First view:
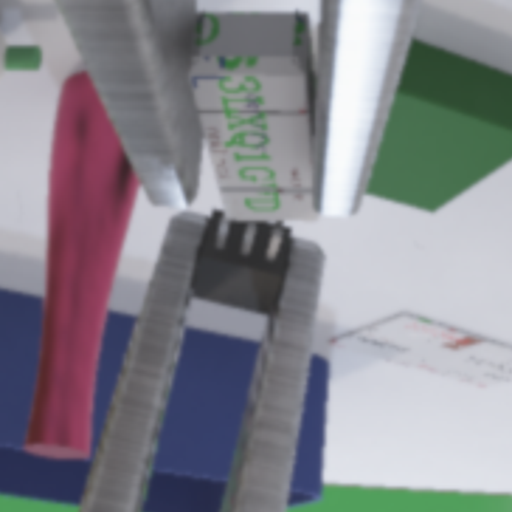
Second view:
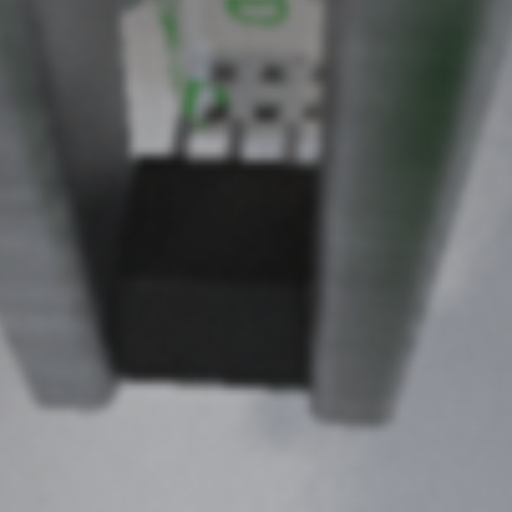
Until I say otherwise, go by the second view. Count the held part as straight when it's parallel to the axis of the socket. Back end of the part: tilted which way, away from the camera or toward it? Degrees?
Toward the camera, 9.0°

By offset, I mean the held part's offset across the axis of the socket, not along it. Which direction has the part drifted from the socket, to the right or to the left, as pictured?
It has drifted to the left.

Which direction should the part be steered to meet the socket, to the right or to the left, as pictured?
It should be steered to the right.

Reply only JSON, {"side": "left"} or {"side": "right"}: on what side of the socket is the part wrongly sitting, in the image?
{"side": "left"}

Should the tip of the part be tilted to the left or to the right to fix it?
The tip should be tilted to the left.

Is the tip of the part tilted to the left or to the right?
The tip is tilted to the right.

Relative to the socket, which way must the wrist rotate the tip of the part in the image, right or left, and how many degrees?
Left, 11.5 degrees

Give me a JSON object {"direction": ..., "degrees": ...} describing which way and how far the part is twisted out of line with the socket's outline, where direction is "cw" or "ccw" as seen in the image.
{"direction": "ccw", "degrees": 7.1}

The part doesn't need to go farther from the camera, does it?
Yes, it does.

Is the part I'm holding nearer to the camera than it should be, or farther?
It's nearer than it should be.
